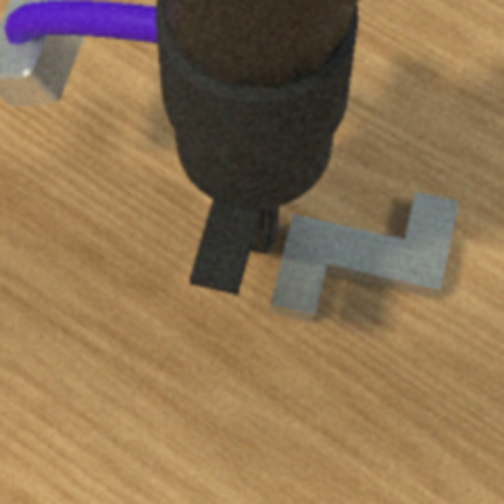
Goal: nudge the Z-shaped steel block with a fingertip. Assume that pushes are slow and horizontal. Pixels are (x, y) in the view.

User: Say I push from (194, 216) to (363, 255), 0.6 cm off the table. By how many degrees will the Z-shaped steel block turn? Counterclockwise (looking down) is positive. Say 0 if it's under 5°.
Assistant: 0
